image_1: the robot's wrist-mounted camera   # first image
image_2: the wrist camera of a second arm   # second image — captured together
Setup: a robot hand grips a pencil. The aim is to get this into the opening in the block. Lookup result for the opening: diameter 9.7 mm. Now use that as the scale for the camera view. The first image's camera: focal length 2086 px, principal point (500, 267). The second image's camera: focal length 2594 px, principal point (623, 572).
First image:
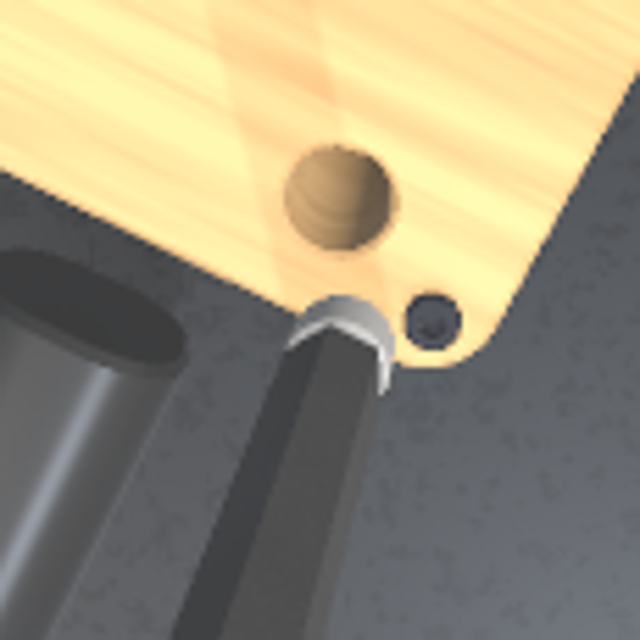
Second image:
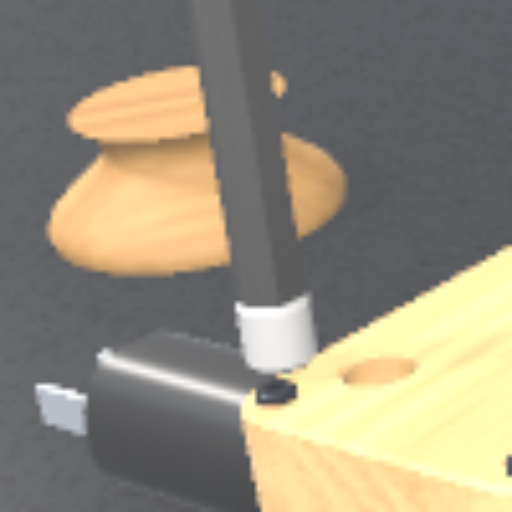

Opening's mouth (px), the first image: (338, 200)
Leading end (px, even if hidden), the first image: (344, 341)
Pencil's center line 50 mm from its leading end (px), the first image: (270, 572)
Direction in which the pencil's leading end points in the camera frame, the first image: [0.03, -0.27, 0.96]
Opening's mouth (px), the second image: (379, 367)
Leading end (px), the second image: (282, 362)
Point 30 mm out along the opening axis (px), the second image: (338, 145)
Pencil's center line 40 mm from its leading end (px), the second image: (232, 59)
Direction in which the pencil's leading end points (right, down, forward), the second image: [0.09, 0.88, 0.47]
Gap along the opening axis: 1 mm
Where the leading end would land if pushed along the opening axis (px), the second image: (284, 371)
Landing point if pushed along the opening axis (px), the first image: (345, 336)

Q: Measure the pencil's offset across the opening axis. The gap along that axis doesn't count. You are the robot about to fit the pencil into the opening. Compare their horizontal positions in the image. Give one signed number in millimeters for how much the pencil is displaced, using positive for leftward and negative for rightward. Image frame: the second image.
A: +12 mm

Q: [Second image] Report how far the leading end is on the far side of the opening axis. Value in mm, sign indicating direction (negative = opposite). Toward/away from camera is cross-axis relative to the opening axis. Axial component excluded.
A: 4

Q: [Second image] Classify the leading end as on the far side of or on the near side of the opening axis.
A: Far side

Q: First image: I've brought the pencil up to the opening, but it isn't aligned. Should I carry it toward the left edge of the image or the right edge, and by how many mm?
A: The left edge, 3 mm

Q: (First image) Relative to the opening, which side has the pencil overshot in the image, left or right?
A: Right
